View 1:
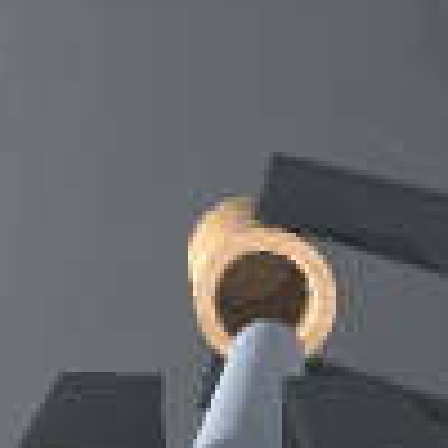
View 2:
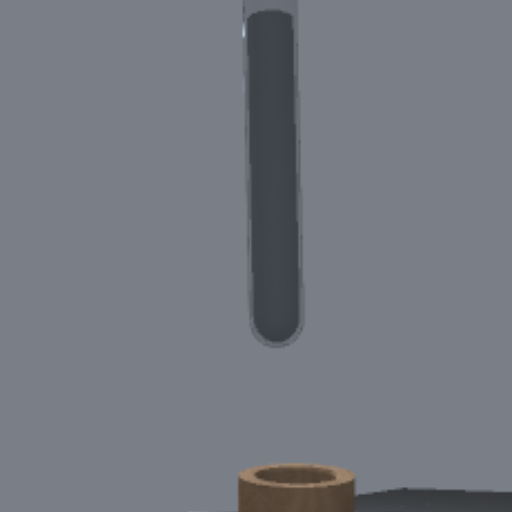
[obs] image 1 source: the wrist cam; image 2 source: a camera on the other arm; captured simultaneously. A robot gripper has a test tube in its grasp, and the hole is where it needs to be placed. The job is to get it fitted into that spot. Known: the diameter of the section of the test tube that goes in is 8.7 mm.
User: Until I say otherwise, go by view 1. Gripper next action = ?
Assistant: Swing the test tube's back end 6 degrees right, pivoting on its tip. Move the test tube 3.1 mm up in the image. Then push it straight in.
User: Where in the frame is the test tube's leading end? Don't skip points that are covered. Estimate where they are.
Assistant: (269, 350)
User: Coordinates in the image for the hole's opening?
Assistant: (265, 299)
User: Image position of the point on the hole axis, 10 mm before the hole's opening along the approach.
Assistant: (270, 311)
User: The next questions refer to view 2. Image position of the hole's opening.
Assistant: (296, 474)
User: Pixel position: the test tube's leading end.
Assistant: (277, 347)
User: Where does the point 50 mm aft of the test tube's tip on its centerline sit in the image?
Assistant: (270, 35)
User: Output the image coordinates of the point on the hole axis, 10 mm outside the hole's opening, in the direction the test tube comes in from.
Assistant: (297, 412)
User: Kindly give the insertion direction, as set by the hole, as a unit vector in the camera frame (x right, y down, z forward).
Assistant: [0.00, 1.00, 0.06]
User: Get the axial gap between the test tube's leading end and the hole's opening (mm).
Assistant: 20.3 mm
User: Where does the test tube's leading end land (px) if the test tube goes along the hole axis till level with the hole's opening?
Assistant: (277, 475)
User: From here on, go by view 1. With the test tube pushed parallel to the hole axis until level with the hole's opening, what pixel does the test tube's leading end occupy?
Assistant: (260, 323)
